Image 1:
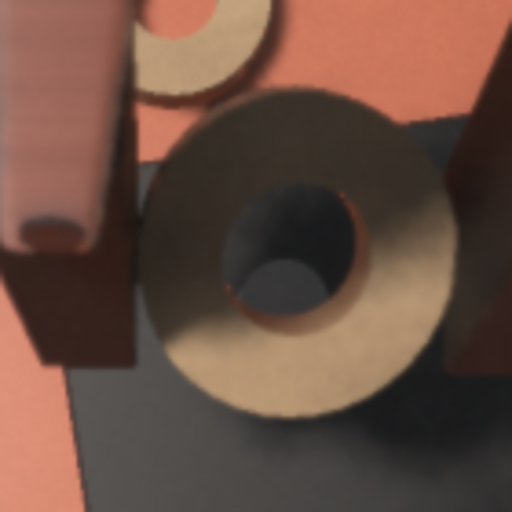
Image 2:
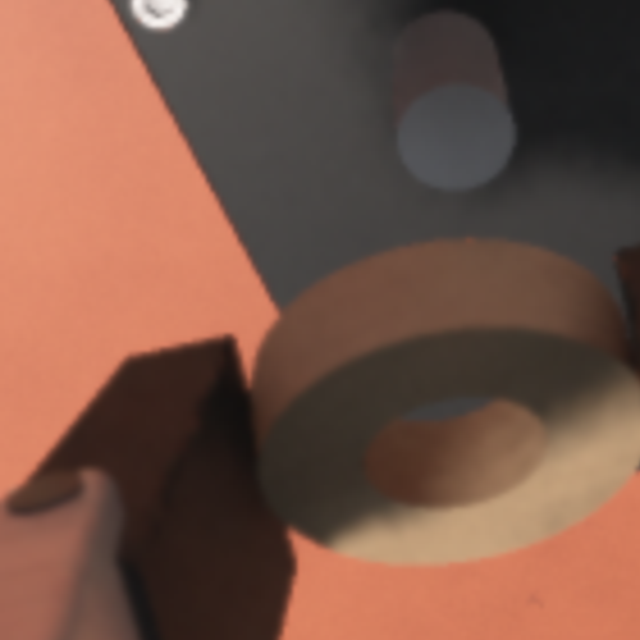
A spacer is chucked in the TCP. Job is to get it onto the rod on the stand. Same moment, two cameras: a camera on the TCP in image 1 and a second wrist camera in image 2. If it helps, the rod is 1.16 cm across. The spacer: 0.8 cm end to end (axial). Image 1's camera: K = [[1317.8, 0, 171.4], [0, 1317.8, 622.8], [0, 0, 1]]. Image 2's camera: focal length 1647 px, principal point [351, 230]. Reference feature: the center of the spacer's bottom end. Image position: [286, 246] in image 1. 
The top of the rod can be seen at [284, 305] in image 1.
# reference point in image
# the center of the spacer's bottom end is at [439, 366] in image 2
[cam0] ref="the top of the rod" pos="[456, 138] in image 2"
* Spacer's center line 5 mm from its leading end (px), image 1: [292, 255]
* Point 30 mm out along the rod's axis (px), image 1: [314, 271]
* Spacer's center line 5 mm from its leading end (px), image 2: [449, 418]
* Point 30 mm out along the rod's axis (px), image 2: [481, 293]
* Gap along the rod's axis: 41 mm
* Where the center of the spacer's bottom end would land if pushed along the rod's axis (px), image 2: [414, 140]
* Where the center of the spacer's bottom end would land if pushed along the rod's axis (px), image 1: [252, 298]
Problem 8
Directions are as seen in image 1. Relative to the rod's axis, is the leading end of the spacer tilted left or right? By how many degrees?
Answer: Left, 0.9°
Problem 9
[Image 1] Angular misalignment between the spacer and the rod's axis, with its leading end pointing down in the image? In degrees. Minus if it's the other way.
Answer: -18.4
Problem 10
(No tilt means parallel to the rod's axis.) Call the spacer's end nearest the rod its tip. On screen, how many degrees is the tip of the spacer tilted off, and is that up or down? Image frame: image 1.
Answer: 18.4°, up
